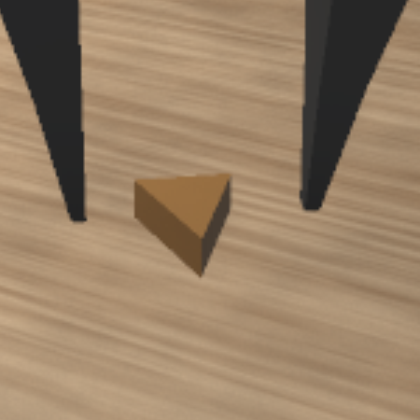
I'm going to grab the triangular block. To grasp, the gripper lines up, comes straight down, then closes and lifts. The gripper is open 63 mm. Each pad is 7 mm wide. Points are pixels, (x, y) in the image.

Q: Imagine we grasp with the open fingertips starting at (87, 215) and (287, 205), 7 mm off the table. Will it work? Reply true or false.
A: true
